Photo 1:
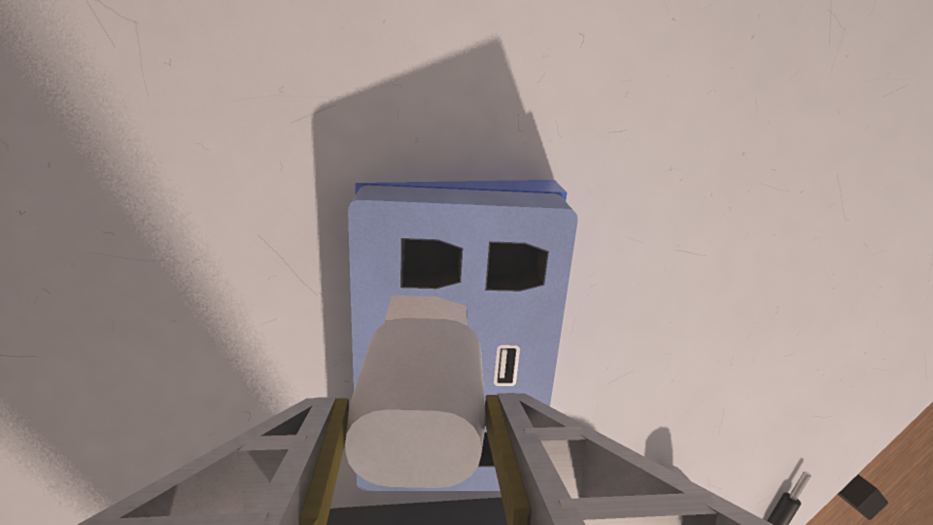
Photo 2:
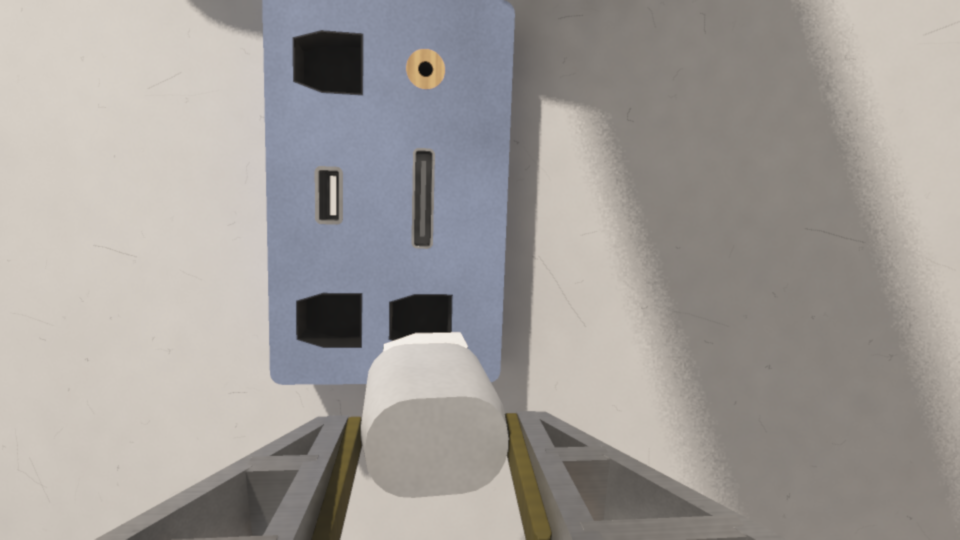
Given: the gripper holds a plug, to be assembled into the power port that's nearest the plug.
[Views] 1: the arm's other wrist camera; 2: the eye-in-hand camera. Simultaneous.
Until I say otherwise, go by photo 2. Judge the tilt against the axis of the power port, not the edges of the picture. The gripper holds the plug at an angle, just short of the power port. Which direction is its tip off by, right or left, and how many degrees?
Left, 3 degrees
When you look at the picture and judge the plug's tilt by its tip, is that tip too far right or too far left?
The tip is too far left.
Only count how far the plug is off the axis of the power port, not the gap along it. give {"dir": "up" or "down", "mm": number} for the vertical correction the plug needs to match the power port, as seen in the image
{"dir": "up", "mm": 1.0}
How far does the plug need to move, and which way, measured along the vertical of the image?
1.0 mm toward the top
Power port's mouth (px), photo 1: [431, 264]
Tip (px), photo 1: [429, 324]
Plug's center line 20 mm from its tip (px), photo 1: [421, 383]
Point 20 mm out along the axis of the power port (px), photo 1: [430, 297]
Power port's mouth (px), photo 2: [420, 321]
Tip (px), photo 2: [422, 364]
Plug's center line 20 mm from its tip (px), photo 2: [429, 403]
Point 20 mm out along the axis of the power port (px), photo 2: [421, 340]
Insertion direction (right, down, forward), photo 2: [-0.13, -0.14, 0.98]
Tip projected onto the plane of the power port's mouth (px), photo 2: [420, 324]
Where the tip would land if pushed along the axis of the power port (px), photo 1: [431, 260]
